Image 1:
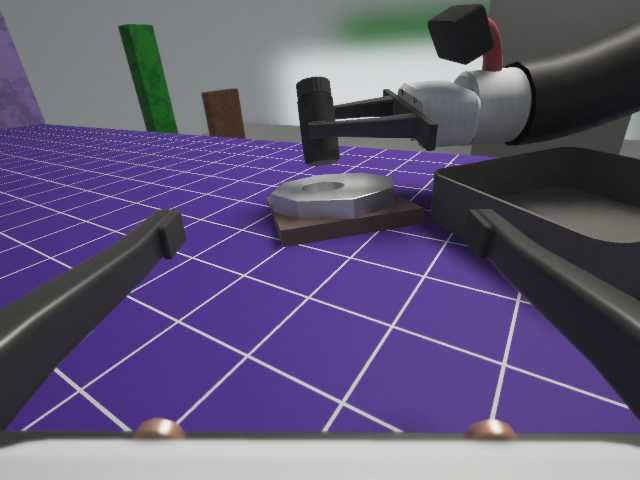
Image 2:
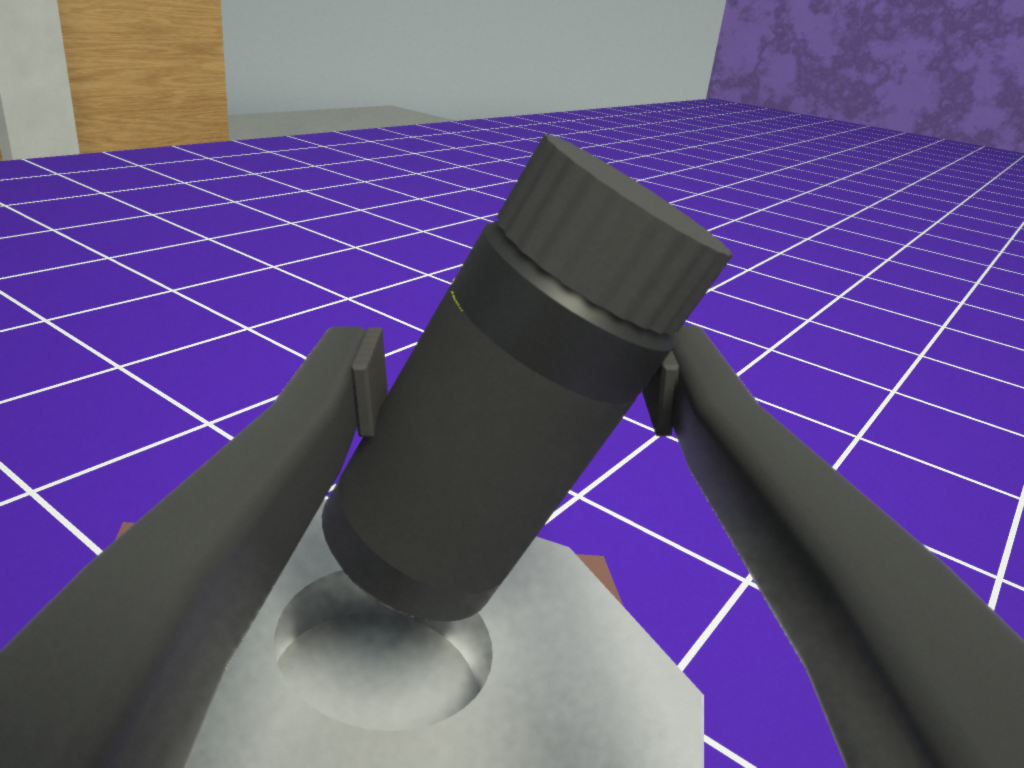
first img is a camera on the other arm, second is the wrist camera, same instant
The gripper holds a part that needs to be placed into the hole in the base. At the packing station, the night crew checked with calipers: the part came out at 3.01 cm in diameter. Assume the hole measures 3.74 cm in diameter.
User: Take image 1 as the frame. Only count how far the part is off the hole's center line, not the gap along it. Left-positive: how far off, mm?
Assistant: -1.5 mm

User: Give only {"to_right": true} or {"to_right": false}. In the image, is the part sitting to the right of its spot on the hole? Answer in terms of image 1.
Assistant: {"to_right": true}

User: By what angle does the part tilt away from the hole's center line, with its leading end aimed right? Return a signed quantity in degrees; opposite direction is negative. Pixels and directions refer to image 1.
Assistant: 2.1

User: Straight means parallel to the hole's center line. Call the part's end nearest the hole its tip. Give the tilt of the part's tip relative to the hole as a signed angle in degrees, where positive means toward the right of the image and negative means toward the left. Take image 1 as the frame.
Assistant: +2.1°

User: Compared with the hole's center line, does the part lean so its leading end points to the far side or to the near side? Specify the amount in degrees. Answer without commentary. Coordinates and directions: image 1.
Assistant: Near side, 18.0°

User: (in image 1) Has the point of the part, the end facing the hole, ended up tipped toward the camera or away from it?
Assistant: Toward the camera

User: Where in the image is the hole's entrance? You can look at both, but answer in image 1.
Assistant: (322, 186)

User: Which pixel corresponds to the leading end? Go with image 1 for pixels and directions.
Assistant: (322, 163)

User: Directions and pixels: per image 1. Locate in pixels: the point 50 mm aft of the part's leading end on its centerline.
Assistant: (315, 103)

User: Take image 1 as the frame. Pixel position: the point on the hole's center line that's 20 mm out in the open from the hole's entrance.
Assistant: (320, 163)

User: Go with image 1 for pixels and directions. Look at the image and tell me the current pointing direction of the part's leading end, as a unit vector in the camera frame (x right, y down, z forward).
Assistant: [0.12, 0.99, 0.04]

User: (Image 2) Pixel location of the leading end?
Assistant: (404, 554)

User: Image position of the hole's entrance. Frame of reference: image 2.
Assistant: (386, 638)

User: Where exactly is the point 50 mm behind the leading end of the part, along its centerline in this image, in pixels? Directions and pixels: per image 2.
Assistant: (572, 297)

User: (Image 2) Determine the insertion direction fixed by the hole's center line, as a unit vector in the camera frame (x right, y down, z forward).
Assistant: [-0.21, 0.88, 0.43]

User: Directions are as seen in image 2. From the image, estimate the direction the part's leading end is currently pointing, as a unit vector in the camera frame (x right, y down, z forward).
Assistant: [-0.50, 0.78, 0.37]

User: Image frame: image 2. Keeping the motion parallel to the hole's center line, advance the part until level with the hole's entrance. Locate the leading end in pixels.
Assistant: (386, 645)

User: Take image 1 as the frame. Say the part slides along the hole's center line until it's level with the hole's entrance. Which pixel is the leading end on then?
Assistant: (324, 186)
